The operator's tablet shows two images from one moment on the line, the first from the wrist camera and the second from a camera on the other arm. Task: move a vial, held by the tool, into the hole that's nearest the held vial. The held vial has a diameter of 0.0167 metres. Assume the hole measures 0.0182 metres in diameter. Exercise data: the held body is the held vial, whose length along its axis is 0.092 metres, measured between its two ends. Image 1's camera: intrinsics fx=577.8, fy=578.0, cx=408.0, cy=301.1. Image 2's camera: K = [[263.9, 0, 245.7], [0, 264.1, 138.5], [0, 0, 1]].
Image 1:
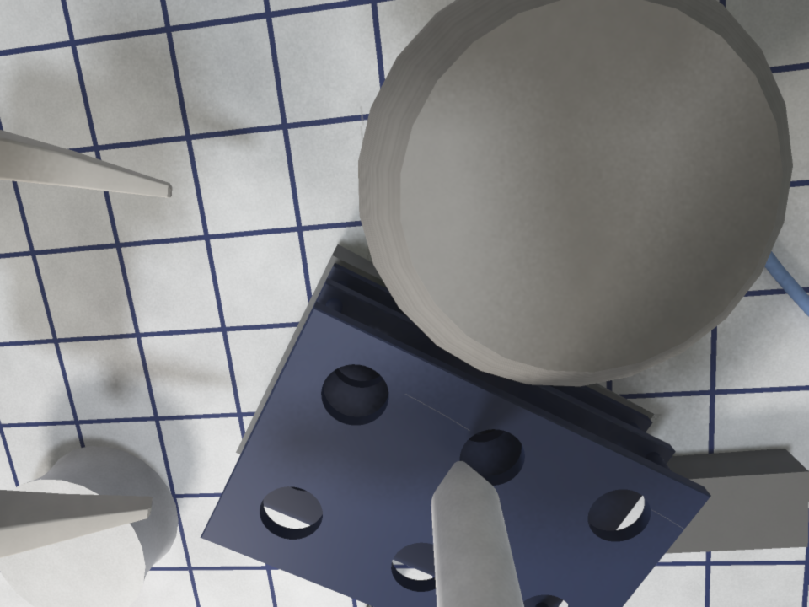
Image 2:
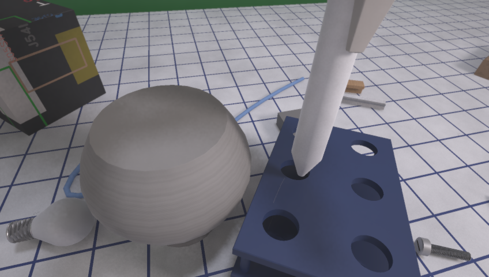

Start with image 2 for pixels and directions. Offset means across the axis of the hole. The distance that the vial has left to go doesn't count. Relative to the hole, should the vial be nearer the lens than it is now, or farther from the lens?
Farther
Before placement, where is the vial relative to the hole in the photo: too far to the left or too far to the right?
It's too far to the right.
